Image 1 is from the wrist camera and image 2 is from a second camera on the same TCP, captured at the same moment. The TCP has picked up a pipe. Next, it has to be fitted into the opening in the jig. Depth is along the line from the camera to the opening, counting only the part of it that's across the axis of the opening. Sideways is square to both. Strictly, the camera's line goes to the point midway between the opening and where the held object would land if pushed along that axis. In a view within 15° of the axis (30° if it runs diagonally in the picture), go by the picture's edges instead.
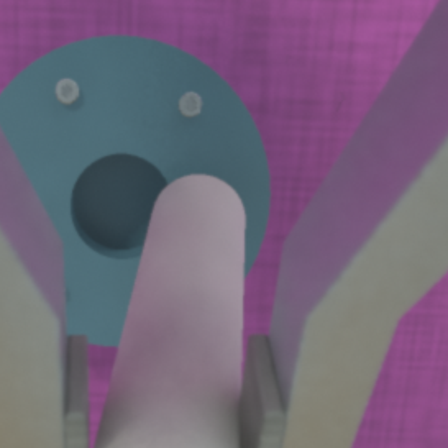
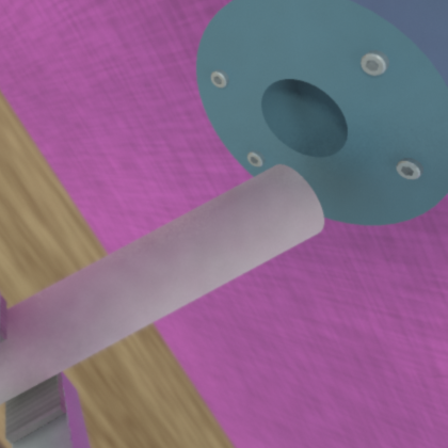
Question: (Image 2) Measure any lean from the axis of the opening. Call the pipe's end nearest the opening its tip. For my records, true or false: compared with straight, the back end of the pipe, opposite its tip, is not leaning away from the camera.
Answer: False

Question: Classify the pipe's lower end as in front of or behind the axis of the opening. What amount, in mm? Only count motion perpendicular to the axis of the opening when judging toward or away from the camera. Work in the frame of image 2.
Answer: 9 mm behind

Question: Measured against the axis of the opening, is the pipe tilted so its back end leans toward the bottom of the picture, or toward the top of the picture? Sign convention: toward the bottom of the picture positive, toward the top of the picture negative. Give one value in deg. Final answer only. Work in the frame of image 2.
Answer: -15

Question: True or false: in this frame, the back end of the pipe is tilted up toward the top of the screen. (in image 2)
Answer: True

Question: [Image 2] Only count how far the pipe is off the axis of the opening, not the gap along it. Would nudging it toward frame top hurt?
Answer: No

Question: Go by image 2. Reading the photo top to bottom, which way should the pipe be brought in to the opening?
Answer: Toward the top
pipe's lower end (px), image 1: (198, 220)
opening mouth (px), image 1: (121, 207)
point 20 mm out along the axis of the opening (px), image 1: (123, 219)
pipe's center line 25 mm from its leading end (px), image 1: (190, 277)
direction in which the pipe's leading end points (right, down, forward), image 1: [0.10, -0.58, 0.81]
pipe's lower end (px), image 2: (295, 199)
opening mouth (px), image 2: (302, 119)
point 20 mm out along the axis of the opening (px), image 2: (242, 174)
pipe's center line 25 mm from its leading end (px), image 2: (198, 251)
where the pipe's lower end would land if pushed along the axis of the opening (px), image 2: (323, 172)
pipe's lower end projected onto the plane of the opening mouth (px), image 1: (193, 214)

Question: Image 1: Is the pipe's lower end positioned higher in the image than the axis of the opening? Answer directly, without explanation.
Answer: no

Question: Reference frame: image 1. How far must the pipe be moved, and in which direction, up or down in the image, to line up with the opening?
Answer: 1 mm up

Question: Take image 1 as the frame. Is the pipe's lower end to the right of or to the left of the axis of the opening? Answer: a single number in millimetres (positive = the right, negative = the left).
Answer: 14
